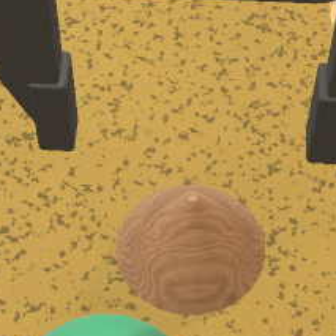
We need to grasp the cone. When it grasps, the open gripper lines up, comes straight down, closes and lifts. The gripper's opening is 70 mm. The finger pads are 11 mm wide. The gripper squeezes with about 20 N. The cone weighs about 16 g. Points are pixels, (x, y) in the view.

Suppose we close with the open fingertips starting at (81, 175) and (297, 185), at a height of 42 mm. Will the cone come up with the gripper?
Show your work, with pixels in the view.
Way in: clear.
Between the pads: nothing. They close 9 mm short of it.
Answer: No.
